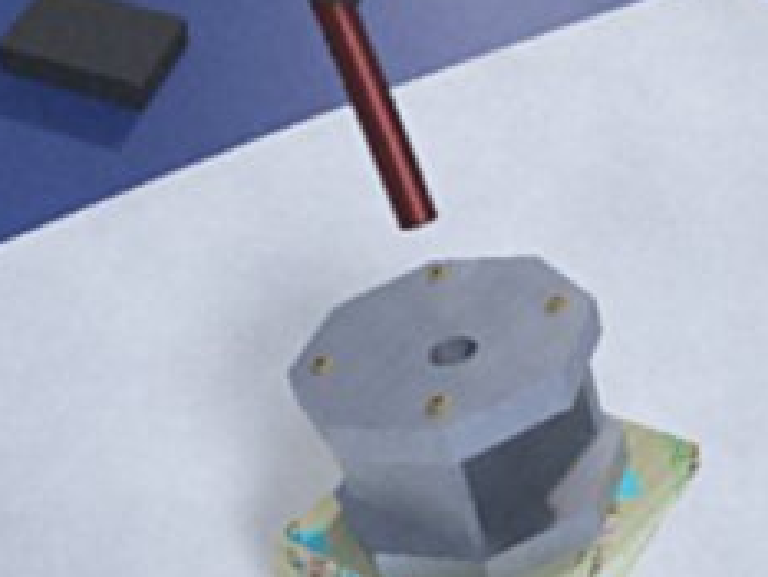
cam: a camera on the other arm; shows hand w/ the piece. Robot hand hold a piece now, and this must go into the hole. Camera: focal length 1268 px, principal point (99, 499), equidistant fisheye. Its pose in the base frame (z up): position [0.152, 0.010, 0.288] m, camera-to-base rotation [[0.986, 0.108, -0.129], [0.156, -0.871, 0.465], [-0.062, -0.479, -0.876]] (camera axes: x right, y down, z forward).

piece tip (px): (420, 225)
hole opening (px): (452, 351)
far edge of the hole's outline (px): (449, 338)
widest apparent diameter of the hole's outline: 51 px
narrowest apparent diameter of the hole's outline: 27 px
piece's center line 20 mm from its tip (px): (380, 122)
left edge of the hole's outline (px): (428, 358)
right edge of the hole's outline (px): (477, 343)
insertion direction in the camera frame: [0.40, 0.76, 0.52]
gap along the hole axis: 27.9 mm
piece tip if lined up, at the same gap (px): (412, 226)
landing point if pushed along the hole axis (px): (459, 350)
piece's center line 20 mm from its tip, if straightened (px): (387, 128)
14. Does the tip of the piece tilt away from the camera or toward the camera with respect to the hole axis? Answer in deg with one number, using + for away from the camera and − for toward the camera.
-18.9
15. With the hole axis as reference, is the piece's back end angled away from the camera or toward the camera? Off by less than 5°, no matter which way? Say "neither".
away
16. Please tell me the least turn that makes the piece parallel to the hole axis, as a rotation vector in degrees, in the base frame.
[17, 7, 5]
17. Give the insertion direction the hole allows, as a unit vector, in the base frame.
[0.41, -0.36, -0.84]
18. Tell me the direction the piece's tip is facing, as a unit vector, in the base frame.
[0.45, -0.62, -0.65]
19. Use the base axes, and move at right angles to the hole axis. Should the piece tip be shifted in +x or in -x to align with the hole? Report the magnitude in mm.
1.2 mm -x
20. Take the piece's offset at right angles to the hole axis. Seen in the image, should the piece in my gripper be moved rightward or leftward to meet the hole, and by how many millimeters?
Leftward, 1.3 mm
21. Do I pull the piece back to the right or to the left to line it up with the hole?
left
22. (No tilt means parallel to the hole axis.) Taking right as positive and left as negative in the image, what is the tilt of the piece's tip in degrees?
2.2°
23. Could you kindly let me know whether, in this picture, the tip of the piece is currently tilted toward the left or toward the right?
The tip is tilted toward the right.
